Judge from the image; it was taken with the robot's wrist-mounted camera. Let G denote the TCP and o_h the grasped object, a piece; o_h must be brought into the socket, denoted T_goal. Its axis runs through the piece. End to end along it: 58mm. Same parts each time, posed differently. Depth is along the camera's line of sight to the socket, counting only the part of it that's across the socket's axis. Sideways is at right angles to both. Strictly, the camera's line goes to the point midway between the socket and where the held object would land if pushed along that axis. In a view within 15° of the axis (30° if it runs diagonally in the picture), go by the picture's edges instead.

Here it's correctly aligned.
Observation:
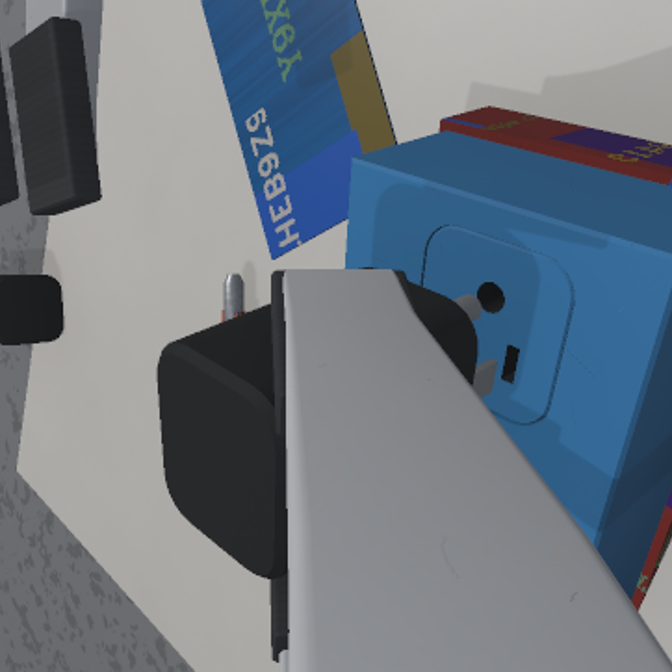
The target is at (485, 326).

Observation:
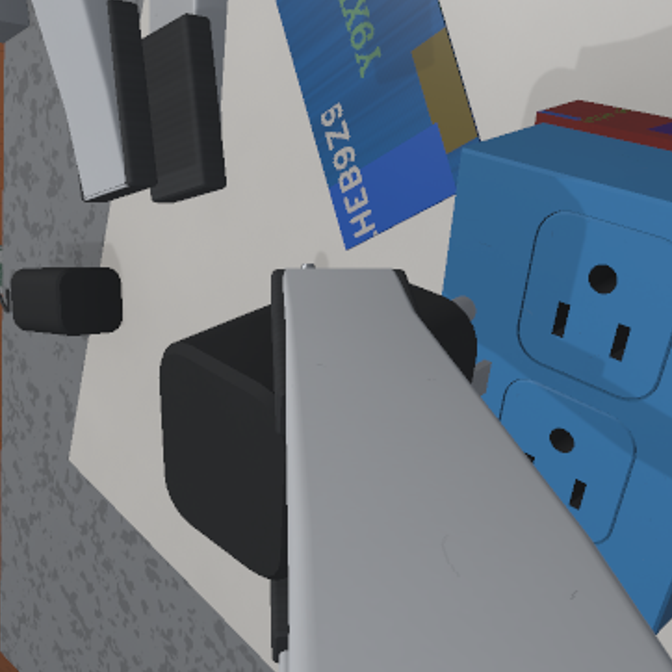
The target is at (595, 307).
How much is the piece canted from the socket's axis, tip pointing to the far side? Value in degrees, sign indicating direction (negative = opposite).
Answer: 2
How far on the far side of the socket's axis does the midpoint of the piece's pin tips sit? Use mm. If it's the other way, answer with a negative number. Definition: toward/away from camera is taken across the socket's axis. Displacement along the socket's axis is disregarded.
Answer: 7
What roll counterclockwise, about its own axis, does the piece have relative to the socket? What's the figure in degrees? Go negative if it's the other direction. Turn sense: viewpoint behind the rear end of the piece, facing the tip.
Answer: 0
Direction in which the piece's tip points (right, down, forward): [0.73, -0.36, 0.58]

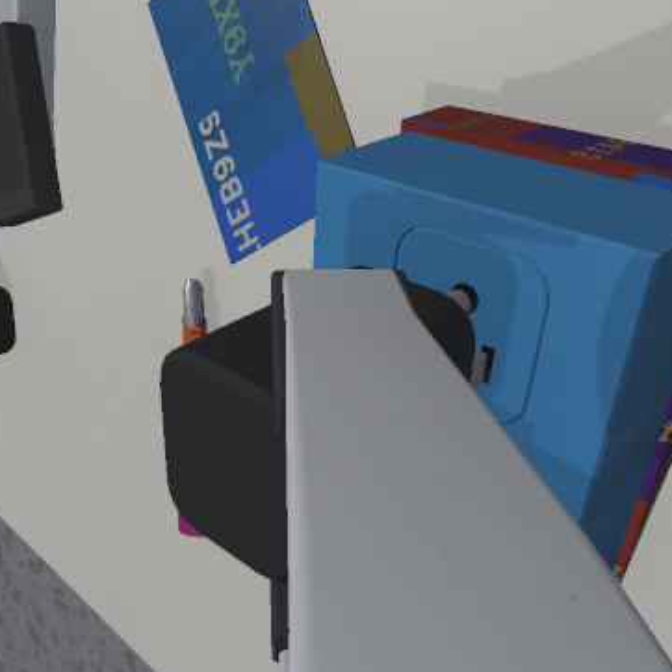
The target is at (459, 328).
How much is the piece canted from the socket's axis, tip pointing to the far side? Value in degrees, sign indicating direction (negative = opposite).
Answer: 0
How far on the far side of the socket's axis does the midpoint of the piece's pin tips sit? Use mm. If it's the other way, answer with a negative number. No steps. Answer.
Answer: 0
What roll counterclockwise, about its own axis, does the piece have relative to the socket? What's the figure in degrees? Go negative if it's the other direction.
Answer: 0
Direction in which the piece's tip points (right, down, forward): [0.70, -0.40, 0.59]

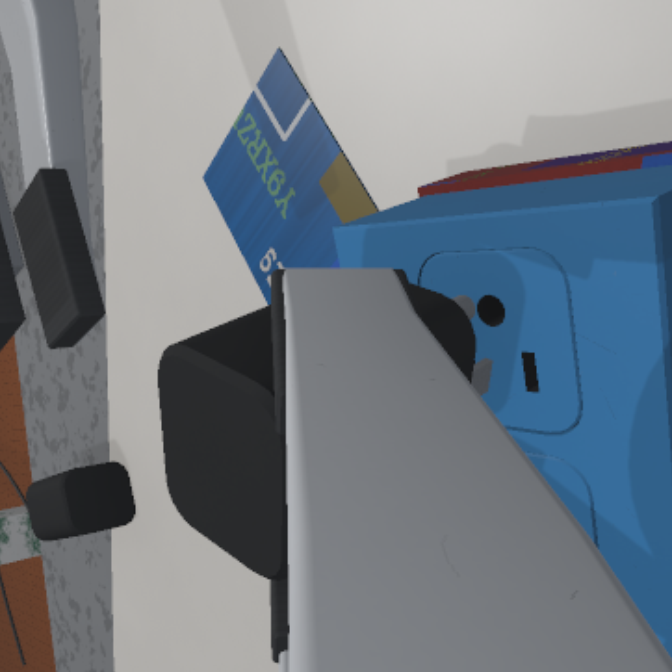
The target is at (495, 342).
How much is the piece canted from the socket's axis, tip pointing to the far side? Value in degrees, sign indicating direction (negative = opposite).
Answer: 2
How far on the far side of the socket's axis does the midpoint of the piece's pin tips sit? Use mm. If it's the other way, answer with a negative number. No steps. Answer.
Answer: 4
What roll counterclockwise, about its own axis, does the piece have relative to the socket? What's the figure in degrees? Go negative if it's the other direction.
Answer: -18
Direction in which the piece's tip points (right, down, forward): [0.73, -0.37, 0.58]

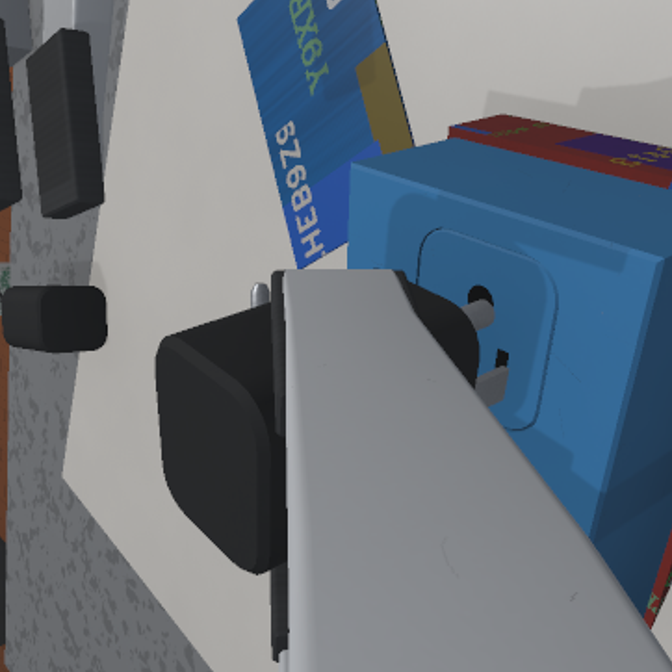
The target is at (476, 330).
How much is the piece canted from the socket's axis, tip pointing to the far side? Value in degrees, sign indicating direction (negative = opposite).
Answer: 0
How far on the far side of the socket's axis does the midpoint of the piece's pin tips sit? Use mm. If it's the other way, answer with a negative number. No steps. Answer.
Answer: -3
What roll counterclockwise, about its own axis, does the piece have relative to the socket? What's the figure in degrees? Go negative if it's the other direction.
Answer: -2
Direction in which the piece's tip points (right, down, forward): [0.81, -0.33, 0.49]

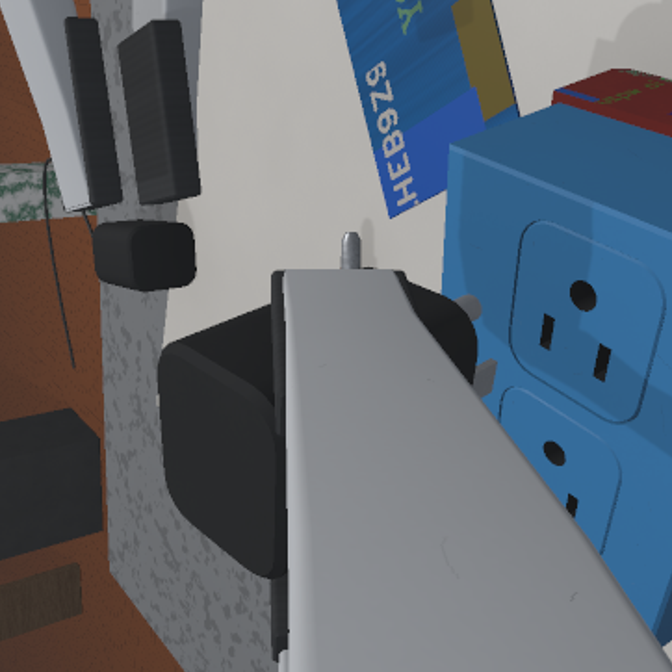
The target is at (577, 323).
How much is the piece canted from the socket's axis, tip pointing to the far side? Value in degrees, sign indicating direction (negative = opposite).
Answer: 12
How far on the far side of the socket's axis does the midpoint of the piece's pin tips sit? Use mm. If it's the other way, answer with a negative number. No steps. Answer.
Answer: 6
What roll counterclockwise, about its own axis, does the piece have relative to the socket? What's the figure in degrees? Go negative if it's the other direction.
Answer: 2
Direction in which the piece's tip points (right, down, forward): [0.75, -0.36, 0.55]

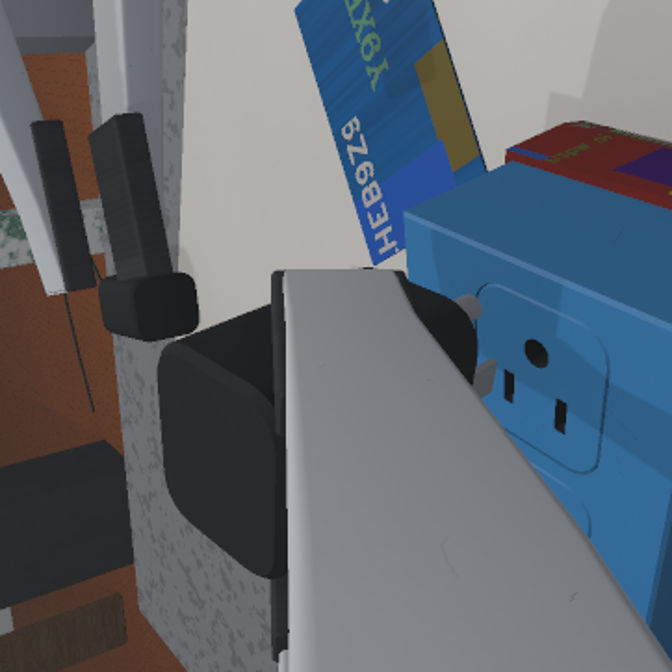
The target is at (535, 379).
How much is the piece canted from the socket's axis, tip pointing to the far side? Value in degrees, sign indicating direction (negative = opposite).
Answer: 14
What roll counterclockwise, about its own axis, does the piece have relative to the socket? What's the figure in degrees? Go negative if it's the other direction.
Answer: -2
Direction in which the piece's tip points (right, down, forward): [0.75, -0.36, 0.55]
